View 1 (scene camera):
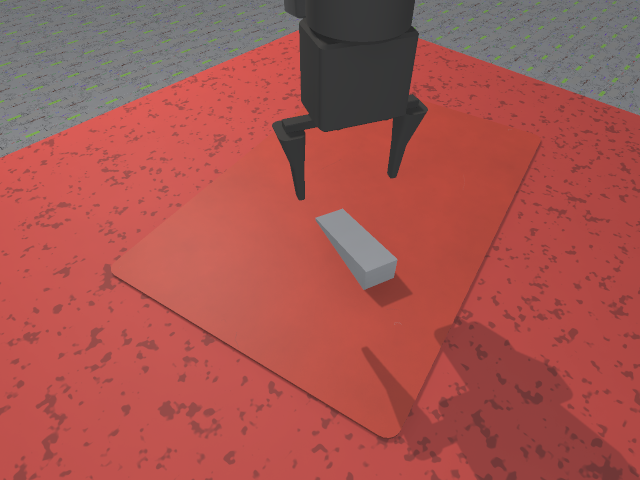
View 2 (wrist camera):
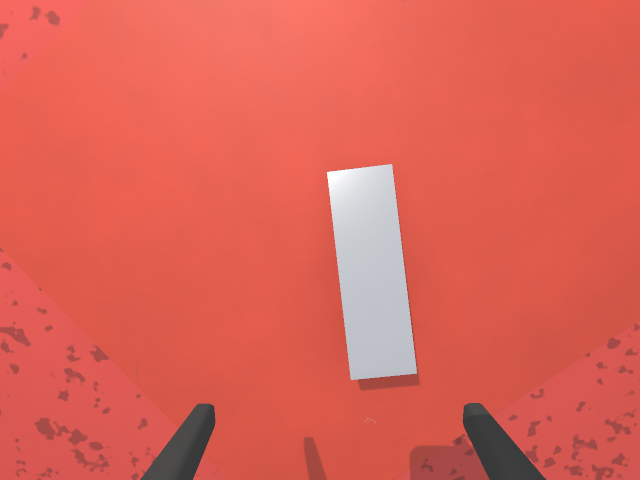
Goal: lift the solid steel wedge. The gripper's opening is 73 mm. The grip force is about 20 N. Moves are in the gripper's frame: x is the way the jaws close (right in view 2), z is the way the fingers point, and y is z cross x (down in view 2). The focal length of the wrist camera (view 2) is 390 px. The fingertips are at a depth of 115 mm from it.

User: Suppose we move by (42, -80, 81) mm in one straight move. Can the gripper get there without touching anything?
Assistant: Yes

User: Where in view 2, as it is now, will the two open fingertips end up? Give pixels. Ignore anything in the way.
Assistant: (343, 143) and (505, 140)

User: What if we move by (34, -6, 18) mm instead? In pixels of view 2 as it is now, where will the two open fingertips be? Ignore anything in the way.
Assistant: (328, 363) and (549, 363)

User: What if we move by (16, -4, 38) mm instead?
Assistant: (284, 342) and (473, 341)

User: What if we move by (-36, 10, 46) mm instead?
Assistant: (163, 366) and (337, 365)

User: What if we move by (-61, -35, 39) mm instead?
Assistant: (79, 268) and (271, 266)

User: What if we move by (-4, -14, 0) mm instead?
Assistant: (198, 372) and (452, 371)

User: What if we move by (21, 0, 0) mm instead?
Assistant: (284, 414) and (534, 414)
